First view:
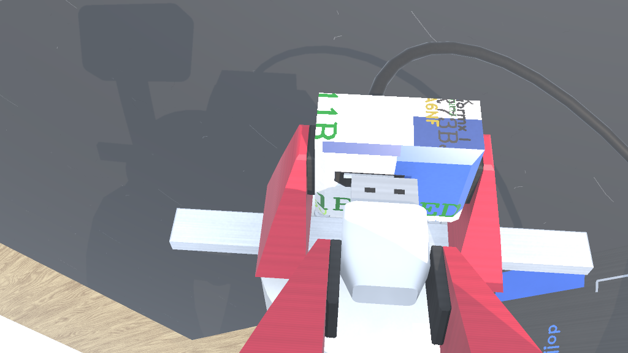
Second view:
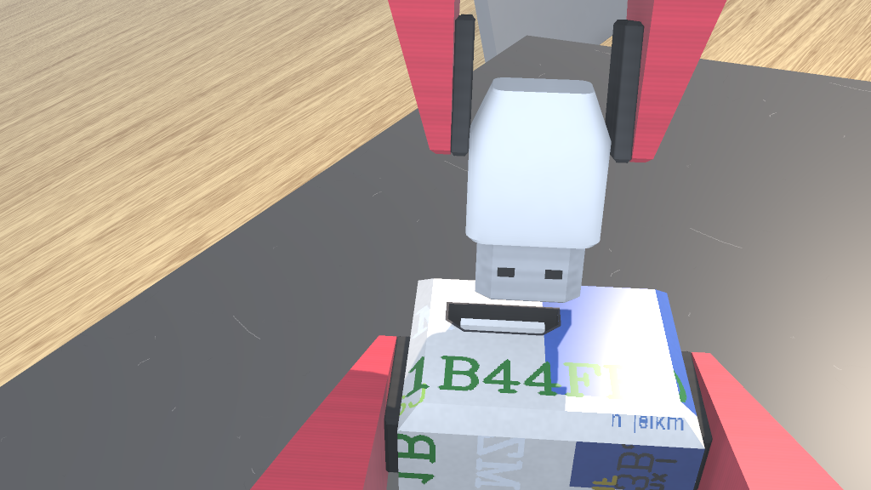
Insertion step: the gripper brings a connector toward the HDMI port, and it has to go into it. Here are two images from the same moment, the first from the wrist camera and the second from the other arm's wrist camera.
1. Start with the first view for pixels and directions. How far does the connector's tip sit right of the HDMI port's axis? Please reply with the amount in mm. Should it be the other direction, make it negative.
3
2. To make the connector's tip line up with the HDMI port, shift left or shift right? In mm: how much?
left, 3 mm
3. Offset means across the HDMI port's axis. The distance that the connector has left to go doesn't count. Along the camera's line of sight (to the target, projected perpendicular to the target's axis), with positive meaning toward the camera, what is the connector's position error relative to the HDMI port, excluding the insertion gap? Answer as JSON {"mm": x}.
{"mm": 3}
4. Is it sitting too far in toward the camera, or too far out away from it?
Too far in toward the camera
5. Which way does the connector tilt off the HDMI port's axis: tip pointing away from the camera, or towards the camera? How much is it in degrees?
away, 9°
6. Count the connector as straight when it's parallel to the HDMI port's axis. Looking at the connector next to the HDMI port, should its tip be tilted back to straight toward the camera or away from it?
Its tip should be tilted back toward the camera.
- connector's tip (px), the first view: (383, 183)
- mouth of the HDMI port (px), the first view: (368, 180)
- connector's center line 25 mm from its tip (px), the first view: (384, 279)
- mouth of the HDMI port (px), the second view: (502, 319)
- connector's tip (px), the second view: (527, 293)
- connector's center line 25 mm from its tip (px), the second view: (540, 113)
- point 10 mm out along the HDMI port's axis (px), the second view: (507, 258)
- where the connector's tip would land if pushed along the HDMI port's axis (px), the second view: (525, 307)
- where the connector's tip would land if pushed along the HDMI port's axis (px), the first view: (383, 174)
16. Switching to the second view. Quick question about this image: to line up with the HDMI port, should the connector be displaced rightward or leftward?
It should be displaced leftward.
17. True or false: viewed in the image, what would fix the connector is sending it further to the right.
False
